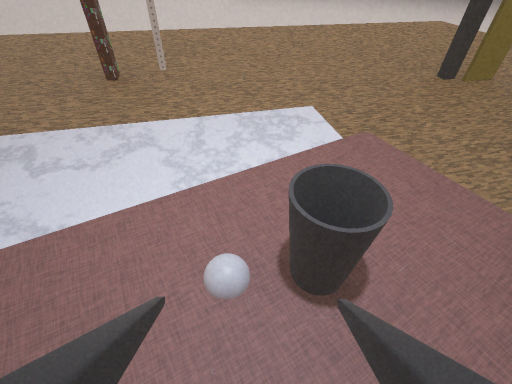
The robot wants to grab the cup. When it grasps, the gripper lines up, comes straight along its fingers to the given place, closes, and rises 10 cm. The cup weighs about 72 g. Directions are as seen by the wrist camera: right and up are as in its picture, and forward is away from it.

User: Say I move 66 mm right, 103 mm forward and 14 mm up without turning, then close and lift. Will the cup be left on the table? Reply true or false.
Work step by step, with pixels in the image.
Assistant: Open fingertips: (281, 237) and (378, 238)
Their height above the table: 56 mm
Way in: clear.
The fingers overlap it by 44 mm from their tips.
Width at the pads: 65 mm
Once gripped, the pads press on it about 10° from head-on.
Weight: about 72 g
Center of mass: (325, 238)
The pads can hold that.
Answer: false
